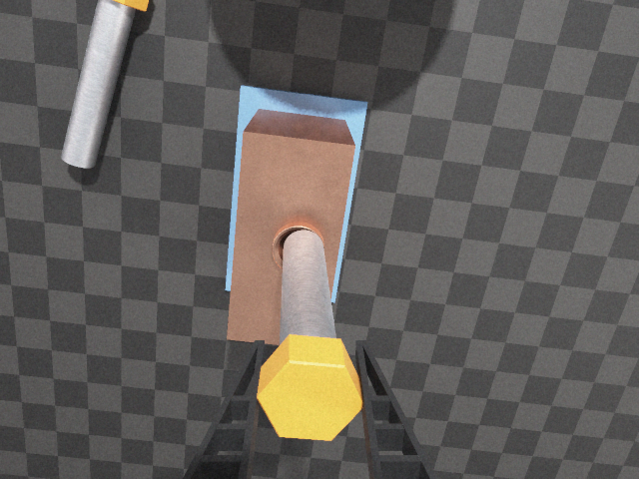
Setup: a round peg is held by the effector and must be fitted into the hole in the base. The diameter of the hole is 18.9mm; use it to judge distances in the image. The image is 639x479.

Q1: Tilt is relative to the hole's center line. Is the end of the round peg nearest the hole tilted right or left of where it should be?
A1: left
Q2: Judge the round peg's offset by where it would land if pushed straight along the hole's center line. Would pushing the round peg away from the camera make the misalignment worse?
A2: No
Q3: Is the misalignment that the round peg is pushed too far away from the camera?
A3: No
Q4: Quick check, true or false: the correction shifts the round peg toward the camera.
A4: False
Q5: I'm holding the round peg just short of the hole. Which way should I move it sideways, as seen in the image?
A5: Left.
